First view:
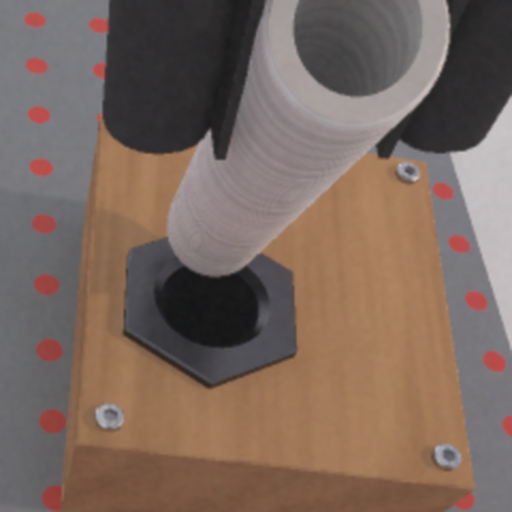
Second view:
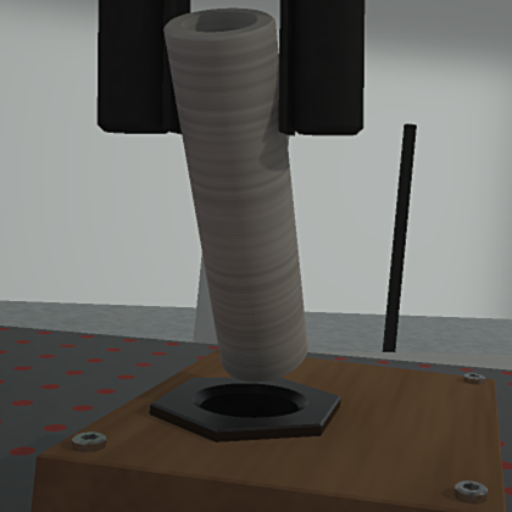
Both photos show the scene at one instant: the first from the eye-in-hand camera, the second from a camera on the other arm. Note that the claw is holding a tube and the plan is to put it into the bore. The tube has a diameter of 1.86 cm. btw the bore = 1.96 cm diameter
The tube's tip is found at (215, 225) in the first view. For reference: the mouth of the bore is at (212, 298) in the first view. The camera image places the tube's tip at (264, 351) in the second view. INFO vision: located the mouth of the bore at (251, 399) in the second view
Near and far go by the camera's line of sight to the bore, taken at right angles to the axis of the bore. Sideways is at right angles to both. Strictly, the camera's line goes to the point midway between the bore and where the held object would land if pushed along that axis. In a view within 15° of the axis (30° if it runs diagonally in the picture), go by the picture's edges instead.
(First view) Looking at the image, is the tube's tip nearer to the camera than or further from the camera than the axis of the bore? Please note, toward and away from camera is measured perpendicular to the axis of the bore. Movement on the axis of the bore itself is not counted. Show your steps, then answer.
The first view: lower end at (215, 225), bore at (212, 298)
The second view: lower end at (264, 351), bore at (251, 399)
Let g be the gap along the axis, d the offset away from the first view's camera, and s the offset to the right in the first view
s ≈ -4.5 mm
In the first view it looks 12.3 mm out along the axis: 0.66 g + 0.75 d + 0.02 s = 12.3
In the second view it looks 9.9 mm out along the axis: 0.96 g + 0.24 d - 0.16 s = 9.9
Solving: g = 7.0 mm, d = 10.4 mm
Final answer: further
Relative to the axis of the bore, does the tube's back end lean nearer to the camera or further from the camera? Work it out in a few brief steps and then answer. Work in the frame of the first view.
If it were straight, the tube would be seen about 46° from end-on
It's seen about 18° from end-on
Its back end leans 46 - 18 = 28° nearer to the camera, so its lower end points further from the camera
Final answer: nearer
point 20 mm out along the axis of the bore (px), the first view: (244, 222)
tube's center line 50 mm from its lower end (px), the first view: (291, 120)
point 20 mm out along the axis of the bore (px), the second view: (260, 299)
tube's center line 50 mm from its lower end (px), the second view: (236, 140)
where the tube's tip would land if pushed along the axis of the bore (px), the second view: (261, 384)
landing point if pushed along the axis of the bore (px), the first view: (206, 251)
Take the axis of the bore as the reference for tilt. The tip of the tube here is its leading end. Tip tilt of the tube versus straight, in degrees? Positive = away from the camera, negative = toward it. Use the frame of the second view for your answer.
+27°
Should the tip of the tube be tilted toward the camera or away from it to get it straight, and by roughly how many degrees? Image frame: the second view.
Toward the camera, 27°
